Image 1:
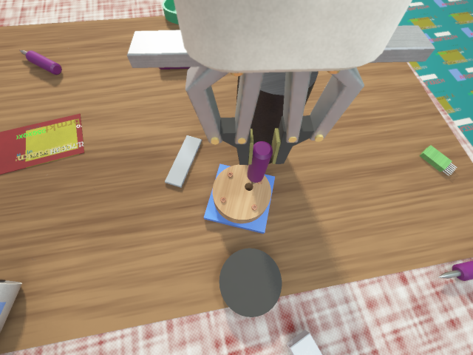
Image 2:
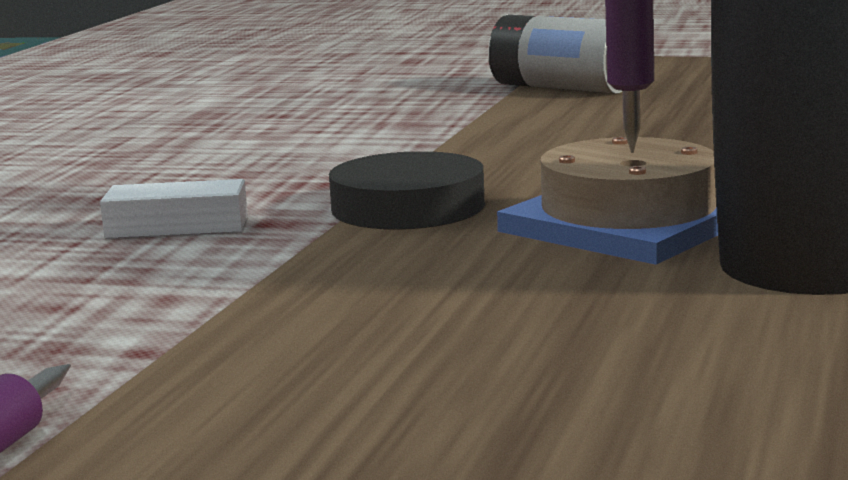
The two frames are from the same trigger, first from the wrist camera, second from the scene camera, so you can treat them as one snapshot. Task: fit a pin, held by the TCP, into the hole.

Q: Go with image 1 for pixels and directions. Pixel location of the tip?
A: (252, 184)
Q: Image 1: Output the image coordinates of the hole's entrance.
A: (249, 186)
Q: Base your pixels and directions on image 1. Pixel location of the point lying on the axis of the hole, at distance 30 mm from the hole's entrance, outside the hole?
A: (252, 173)
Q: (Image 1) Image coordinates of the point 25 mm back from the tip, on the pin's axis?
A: (255, 173)
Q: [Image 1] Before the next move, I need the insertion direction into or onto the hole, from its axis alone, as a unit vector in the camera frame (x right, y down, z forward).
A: [-0.04, 0.41, 0.91]
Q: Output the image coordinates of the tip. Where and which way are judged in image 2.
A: (632, 152)
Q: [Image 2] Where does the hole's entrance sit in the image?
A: (633, 163)
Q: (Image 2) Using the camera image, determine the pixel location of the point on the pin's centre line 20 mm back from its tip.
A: (631, 87)
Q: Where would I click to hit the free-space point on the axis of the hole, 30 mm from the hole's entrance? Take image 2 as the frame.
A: (633, 65)
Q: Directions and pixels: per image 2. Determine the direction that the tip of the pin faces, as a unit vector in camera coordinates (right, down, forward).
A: [0.06, 0.96, 0.28]
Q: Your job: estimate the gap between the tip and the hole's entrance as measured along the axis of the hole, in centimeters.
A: 0.40
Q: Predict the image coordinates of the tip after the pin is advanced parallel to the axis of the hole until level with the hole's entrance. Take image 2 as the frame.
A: (632, 165)
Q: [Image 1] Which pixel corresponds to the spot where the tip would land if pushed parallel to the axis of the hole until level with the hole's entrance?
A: (252, 185)
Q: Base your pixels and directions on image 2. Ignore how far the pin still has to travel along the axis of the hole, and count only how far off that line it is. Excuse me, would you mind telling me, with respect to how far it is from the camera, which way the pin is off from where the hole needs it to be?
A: Too near the camera
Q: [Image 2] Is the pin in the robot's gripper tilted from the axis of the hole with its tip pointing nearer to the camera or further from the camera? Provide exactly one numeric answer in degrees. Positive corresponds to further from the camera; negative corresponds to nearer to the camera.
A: -1
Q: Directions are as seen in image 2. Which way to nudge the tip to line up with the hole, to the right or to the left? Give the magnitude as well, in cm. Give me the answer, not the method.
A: 0.03 cm right
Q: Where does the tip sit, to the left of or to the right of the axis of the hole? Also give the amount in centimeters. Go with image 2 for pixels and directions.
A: 0.03 cm left
